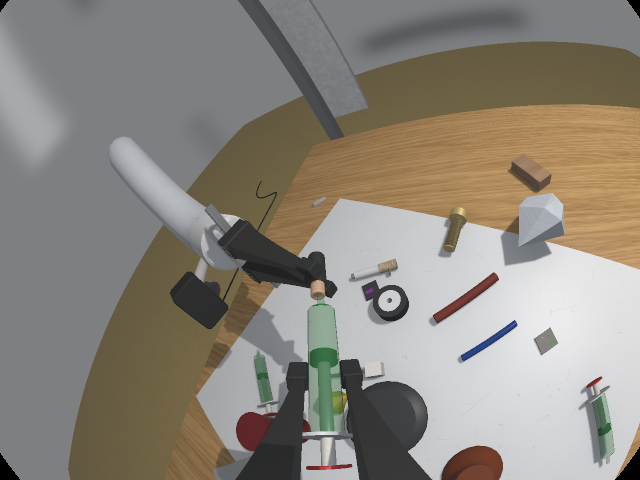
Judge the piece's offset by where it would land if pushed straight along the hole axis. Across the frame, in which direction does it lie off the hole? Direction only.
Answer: right

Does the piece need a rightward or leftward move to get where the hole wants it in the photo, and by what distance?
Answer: Leftward, 1.5 mm

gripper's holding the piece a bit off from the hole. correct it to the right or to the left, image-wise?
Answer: to the left
